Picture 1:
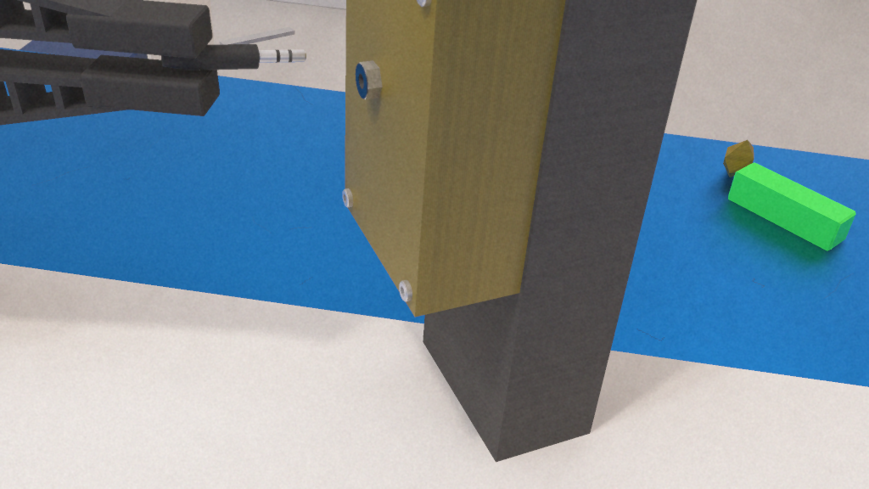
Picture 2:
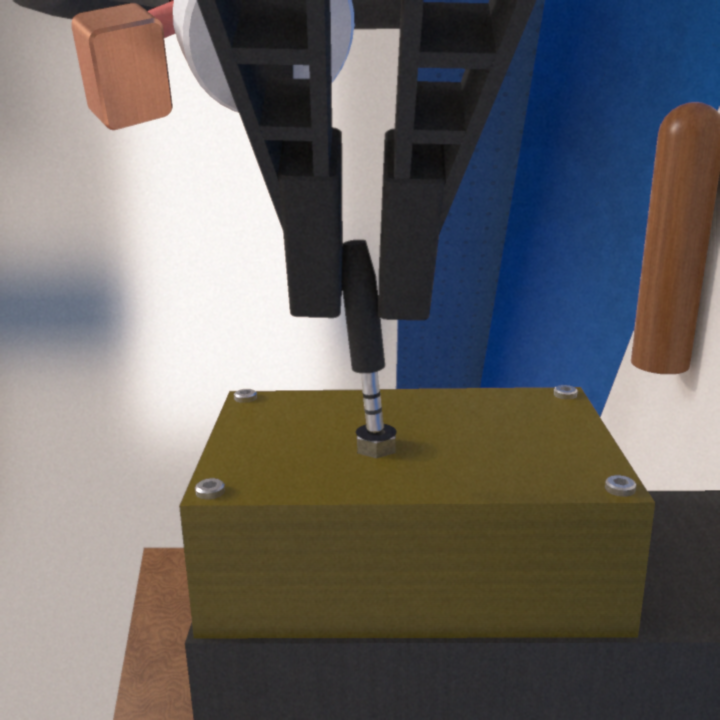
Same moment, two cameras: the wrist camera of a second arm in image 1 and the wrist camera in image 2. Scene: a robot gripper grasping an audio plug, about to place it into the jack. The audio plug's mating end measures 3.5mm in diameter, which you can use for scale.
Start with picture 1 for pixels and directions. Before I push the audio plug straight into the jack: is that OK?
Not yet. Tilt the audio plug's tail end 5° down in the image, pivoting on its tip. Shift the audio plug 9 mm down in the image and 18 mm towards the camera. Then guide it straight in.
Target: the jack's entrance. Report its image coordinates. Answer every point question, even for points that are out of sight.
(361, 81)
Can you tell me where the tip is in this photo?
(305, 55)
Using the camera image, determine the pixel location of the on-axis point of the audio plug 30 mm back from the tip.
(198, 57)
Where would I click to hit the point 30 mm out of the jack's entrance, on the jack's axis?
(252, 94)
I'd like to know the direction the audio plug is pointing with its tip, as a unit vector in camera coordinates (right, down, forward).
[0.91, -0.10, 0.40]
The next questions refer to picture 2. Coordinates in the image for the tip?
(375, 429)
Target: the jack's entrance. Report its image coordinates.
(376, 431)
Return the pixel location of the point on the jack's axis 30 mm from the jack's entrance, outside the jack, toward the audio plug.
(374, 308)
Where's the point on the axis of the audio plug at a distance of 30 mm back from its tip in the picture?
(359, 290)
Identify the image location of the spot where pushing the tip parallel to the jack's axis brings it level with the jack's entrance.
(376, 472)
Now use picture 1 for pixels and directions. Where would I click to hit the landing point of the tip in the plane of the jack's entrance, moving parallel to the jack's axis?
(338, 52)
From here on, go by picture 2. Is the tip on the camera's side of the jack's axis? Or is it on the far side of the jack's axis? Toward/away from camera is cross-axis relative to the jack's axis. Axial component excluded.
camera's side
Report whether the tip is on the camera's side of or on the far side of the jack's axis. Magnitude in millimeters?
camera's side, 20 mm
